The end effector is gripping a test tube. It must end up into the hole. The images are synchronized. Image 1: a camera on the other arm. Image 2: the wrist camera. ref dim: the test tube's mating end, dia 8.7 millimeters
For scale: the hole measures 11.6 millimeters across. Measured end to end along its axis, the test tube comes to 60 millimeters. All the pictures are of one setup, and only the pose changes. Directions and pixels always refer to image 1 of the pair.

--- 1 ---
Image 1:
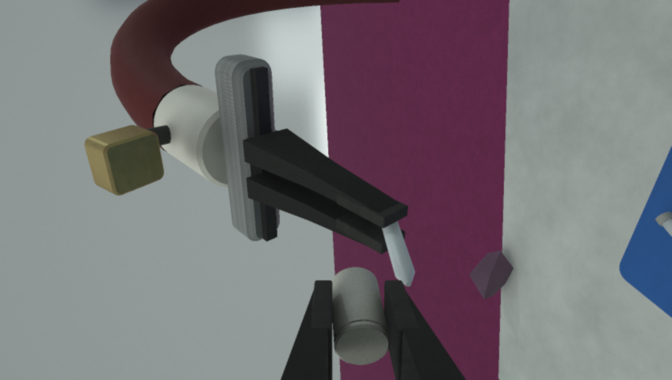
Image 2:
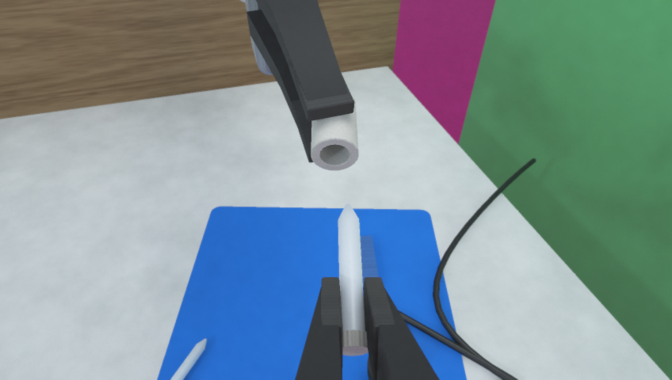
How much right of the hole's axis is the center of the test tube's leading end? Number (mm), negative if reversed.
21.4
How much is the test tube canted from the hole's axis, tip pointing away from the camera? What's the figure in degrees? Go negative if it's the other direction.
0
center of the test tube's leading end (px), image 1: x=408, y=284
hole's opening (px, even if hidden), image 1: x=354, y=285
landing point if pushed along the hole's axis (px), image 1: x=411, y=295

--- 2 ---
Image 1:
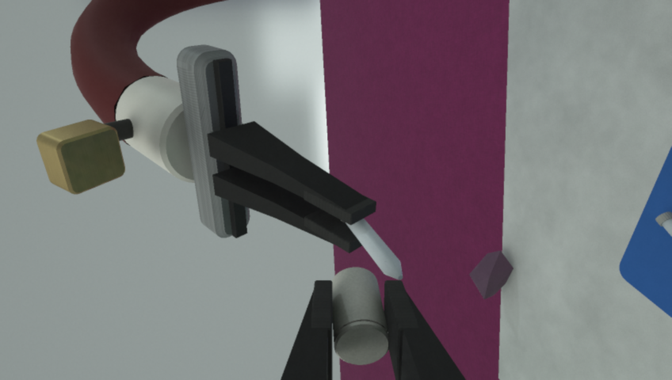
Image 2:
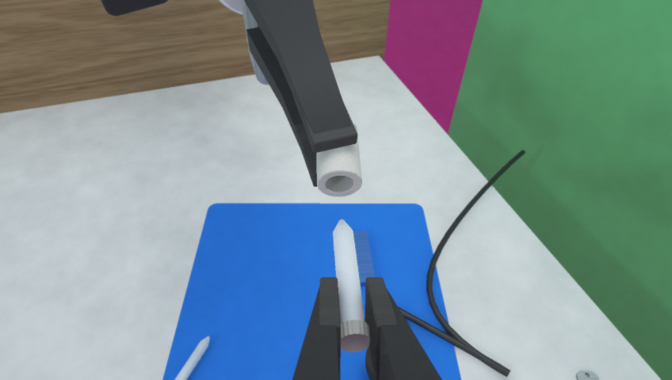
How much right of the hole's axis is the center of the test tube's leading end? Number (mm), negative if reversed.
18.7
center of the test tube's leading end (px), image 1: x=400, y=277
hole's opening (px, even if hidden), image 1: x=354, y=285
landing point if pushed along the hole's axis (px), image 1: x=403, y=287
